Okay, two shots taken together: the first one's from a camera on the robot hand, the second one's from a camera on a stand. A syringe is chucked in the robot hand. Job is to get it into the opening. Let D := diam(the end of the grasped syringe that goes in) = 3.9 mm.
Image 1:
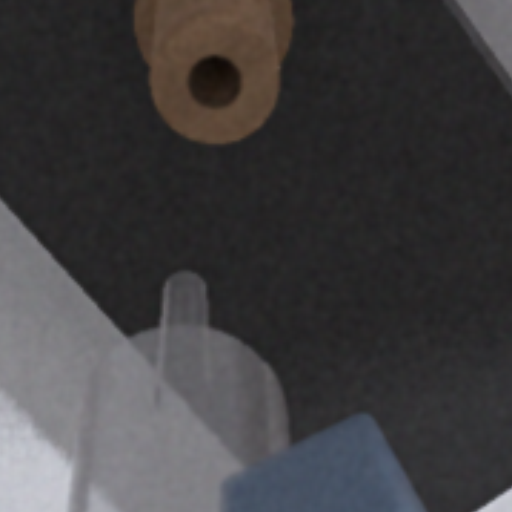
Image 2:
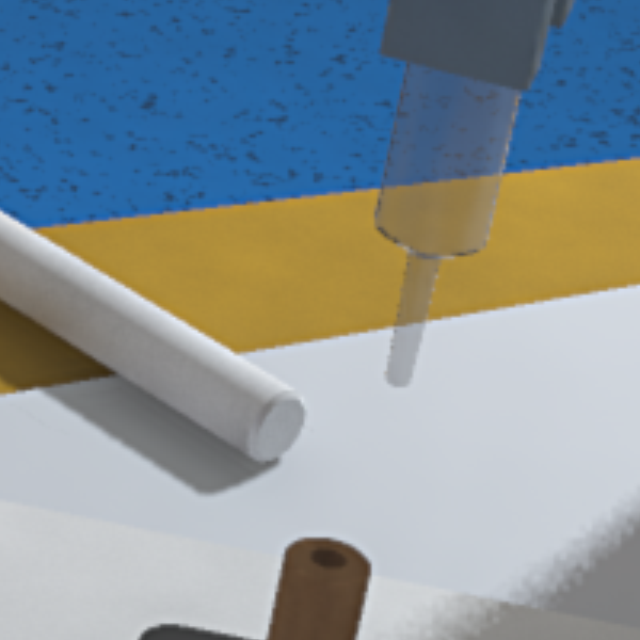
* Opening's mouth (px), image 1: (214, 82)
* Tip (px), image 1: (185, 290)
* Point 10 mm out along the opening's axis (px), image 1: (215, 120)
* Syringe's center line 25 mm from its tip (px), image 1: (182, 451)
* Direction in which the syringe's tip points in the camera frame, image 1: [-0.04, -0.54, 0.84]
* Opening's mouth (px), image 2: (328, 558)
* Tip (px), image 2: (397, 381)
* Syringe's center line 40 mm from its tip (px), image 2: (462, 84)
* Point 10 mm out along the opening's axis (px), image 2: (342, 491)
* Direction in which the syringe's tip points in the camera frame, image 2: [-0.13, 0.89, 0.44]
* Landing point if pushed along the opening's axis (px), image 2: (352, 587)
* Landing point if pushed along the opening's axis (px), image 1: (187, 153)
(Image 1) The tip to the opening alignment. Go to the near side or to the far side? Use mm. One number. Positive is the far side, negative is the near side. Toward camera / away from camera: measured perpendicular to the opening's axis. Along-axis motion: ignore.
-6.5
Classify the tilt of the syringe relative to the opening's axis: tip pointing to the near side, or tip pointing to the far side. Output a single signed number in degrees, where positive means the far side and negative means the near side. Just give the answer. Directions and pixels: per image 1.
0
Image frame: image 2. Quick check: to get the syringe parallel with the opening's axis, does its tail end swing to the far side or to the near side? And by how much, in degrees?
0°
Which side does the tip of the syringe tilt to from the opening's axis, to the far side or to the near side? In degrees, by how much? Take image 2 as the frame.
0°
